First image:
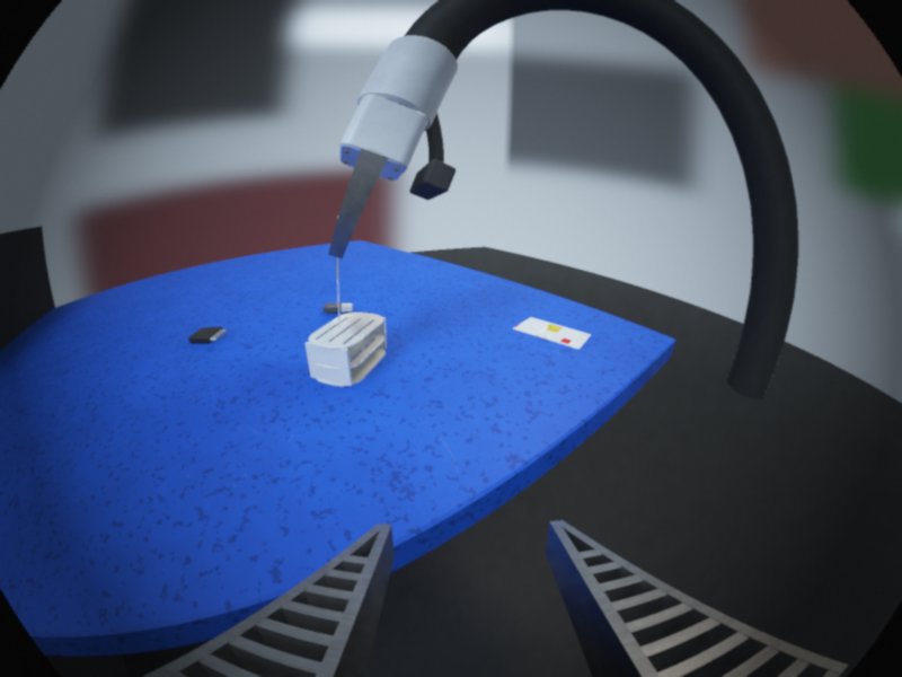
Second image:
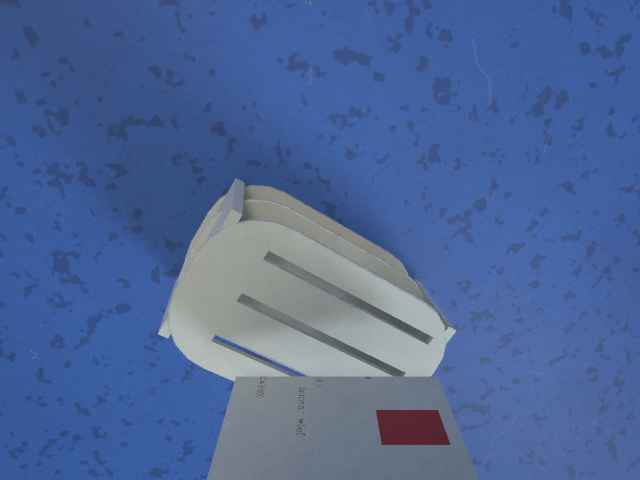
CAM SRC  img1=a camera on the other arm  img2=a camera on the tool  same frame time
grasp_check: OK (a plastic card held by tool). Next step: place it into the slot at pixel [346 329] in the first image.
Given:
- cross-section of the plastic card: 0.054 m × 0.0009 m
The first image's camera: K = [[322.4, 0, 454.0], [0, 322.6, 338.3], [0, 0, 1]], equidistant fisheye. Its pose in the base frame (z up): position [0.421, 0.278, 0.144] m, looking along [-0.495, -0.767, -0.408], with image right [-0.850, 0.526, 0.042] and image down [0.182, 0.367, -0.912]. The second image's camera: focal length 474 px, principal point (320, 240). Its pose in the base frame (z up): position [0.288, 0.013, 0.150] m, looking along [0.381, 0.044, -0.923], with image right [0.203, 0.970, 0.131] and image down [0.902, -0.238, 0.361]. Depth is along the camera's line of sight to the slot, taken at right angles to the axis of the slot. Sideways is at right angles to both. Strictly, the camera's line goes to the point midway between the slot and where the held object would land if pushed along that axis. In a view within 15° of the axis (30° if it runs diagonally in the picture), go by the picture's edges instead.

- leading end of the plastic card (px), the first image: (339, 319)
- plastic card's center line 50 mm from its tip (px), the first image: (337, 261)
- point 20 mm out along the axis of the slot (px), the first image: (344, 307)
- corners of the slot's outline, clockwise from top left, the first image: (327, 341), (359, 318), (362, 318), (330, 341)
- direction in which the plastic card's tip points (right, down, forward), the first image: [-0.04, 0.96, 0.28]
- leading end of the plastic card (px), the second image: (337, 377)
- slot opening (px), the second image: (326, 339)
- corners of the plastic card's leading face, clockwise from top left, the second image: (241, 375), (432, 375), (432, 378), (241, 378)
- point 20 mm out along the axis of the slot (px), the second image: (337, 384)
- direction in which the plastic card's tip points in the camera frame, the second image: [0.00, -0.32, 0.95]
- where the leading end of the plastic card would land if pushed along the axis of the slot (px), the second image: (331, 354)
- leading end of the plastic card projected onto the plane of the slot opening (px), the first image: (340, 330)

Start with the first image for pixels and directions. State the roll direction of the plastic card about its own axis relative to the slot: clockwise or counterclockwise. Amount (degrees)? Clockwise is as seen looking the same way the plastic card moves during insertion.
counterclockwise, 32°

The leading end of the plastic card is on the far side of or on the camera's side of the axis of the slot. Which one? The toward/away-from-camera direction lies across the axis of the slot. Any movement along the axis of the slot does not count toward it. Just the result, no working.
camera's side

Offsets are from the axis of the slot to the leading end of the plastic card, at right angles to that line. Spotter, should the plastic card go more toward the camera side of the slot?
No

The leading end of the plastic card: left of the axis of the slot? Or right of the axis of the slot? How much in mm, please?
left, 5.2 mm

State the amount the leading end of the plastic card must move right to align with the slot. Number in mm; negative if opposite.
+5.2

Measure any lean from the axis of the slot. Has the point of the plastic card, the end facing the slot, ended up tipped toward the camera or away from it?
Toward the camera

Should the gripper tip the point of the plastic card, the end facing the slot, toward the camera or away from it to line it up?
Away from it
